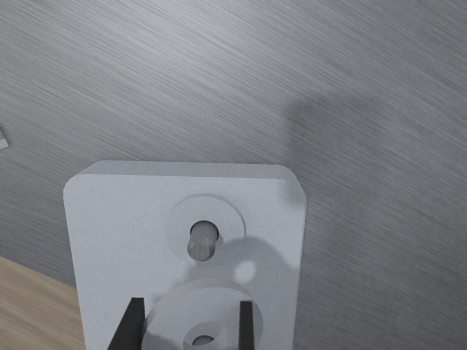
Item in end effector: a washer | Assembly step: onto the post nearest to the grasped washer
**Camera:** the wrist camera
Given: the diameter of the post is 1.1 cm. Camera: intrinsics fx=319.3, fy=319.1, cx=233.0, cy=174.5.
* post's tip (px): (200, 252)
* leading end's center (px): (202, 328)
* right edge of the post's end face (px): (209, 253)
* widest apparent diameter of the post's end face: 19 px
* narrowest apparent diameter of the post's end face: 16 px
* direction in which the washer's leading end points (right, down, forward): [-0.29, -0.31, 0.91]
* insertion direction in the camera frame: [0.02, -0.31, 0.95]
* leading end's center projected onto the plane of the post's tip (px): (212, 261)

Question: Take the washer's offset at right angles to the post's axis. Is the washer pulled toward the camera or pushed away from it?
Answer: pushed

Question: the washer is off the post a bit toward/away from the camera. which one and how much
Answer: away, 3 mm

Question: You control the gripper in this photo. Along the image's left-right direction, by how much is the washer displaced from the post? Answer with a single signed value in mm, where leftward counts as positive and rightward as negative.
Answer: -5 mm
